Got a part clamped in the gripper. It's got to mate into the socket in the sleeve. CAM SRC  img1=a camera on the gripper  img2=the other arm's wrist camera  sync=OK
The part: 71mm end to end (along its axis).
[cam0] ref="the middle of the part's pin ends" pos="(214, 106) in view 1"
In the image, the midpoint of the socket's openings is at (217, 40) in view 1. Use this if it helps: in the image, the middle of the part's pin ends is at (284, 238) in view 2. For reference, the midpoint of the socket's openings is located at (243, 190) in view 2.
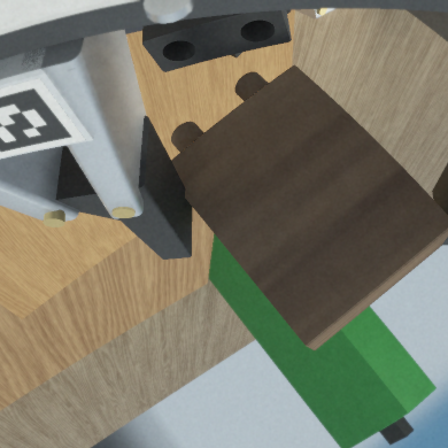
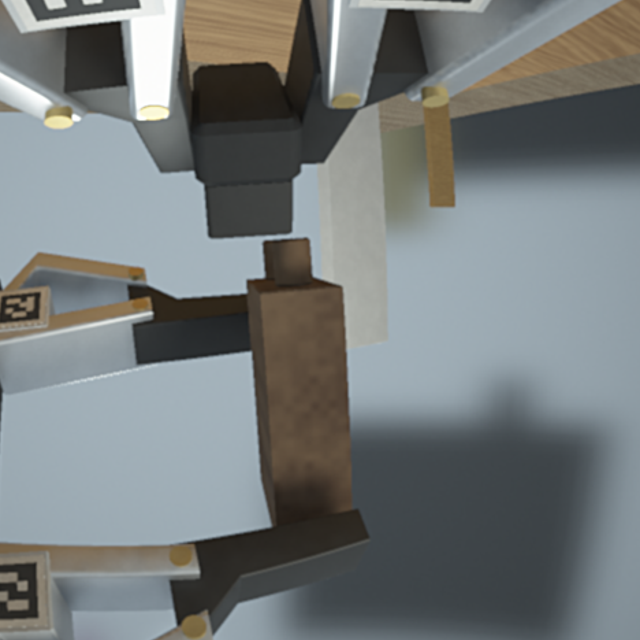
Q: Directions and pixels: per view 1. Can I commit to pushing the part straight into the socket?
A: Not yet. Tilt the part's back end 31 deg left and 8 deg away from the camera, pivoting on its tip. Move the part 2.3 mm right and 10.7 mm toward the camera. Then slide it straight in.
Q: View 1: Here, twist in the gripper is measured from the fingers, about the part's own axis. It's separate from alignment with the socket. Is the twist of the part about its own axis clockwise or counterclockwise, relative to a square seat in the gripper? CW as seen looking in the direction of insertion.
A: counterclockwise
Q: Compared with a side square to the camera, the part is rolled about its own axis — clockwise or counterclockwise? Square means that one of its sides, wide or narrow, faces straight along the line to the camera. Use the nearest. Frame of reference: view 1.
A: clockwise
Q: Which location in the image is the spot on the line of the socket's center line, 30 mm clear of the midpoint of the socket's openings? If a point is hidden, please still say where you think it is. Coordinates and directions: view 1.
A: (224, 126)
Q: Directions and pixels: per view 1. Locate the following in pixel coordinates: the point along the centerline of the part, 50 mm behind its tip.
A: (327, 227)
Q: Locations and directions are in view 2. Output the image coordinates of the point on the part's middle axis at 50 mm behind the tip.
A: (297, 434)
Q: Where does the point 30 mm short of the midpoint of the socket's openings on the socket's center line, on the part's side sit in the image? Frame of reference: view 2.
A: (247, 297)
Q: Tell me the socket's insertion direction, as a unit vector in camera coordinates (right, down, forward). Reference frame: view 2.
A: [-0.06, -0.82, -0.57]
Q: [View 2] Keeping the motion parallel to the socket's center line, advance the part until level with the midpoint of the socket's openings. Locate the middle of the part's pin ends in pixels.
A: (284, 178)
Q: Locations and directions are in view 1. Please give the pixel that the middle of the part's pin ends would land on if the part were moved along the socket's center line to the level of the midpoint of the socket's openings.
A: (211, 63)
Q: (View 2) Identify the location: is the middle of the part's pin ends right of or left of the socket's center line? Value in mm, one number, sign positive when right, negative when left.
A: +9.2
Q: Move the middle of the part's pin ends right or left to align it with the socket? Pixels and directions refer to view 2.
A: left
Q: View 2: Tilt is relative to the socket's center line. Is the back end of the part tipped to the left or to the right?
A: right
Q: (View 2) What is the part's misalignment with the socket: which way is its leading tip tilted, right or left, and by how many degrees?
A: Left, 4 degrees
